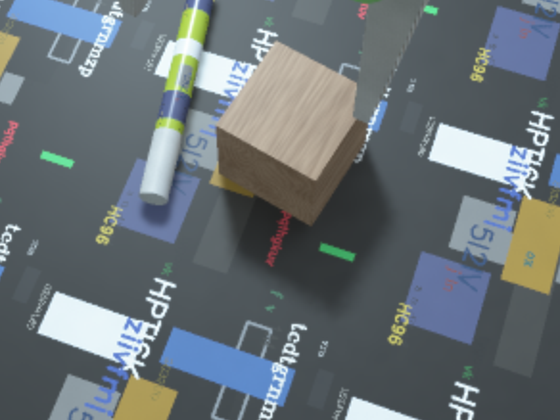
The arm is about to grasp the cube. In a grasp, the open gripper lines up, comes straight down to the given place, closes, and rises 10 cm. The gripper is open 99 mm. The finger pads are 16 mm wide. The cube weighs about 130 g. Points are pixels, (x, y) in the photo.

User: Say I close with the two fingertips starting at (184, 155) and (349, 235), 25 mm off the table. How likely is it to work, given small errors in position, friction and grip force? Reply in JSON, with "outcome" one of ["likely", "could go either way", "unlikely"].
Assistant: {"outcome": "could go either way"}
